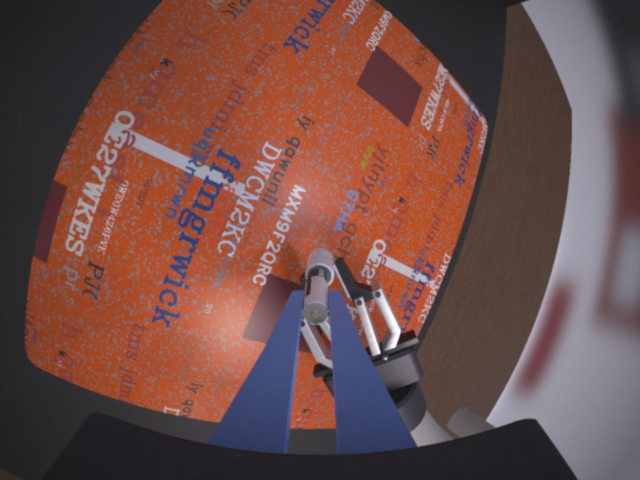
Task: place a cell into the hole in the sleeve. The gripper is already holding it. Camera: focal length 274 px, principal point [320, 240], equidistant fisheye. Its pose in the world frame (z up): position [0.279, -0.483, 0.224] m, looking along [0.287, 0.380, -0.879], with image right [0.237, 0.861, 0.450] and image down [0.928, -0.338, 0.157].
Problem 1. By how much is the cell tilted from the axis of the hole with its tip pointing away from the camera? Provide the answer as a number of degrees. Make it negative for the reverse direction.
7
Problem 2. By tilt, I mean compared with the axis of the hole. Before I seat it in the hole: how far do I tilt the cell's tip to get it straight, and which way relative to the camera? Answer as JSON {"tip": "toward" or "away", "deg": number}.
{"tip": "toward", "deg": 7}
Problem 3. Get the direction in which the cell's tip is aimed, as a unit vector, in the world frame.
[0.05, 0.45, -0.89]
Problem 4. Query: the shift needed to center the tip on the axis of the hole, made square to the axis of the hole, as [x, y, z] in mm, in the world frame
[0.3, 1.5, 0.9]
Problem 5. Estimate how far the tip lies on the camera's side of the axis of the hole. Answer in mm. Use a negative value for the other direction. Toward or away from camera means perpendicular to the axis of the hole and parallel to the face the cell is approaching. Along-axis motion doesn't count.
-0.3
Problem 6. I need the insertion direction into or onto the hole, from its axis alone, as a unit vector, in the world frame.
[-0.05, 0.51, -0.86]
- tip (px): [316, 278]
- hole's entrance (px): [319, 276]
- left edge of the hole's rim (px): [308, 274]
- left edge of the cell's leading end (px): [306, 277]
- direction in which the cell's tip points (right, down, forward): [0.00, -0.25, 0.97]
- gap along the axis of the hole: 2.8 mm
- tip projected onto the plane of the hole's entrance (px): [317, 276]
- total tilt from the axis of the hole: 7°
